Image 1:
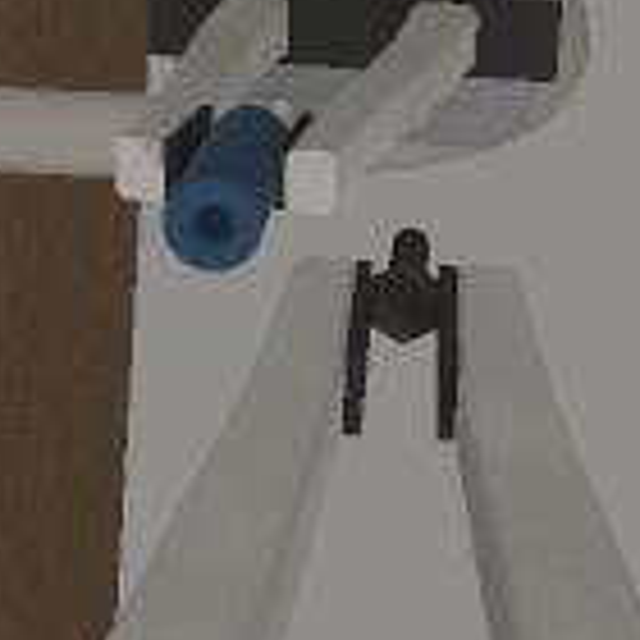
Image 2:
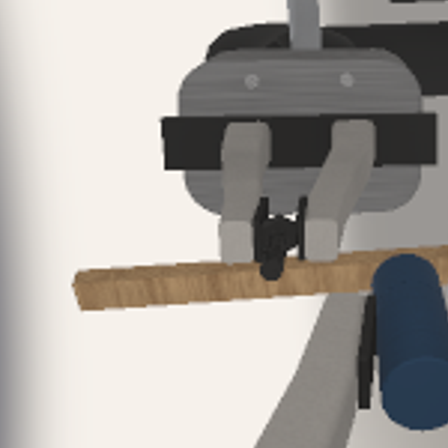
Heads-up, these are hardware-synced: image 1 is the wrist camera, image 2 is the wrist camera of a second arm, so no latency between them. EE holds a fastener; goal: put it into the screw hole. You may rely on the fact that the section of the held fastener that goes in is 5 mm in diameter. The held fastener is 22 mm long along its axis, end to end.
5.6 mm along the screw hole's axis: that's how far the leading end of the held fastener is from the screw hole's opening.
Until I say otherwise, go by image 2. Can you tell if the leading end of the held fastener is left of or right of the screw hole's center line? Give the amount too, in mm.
27.5 mm left
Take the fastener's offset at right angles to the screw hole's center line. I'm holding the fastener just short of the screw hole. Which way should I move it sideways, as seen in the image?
Right.
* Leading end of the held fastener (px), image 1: (411, 244)
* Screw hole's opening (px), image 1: (211, 226)
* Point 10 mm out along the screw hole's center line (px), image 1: (198, 252)
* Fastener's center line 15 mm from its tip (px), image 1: (406, 289)
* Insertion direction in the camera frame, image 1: [0.05, -0.31, 0.95]
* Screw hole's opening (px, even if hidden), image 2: (405, 284)
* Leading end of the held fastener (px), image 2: (271, 271)
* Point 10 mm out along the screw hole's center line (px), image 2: (401, 262)
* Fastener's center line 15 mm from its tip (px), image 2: (277, 242)
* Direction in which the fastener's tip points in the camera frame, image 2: [0.03, 0.40, -0.92]
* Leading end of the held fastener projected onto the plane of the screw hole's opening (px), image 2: (268, 283)
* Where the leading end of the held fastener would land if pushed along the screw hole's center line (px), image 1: (411, 229)
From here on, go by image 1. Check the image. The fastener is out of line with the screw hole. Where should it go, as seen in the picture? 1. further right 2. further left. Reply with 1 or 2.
2
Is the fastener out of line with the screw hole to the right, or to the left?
right
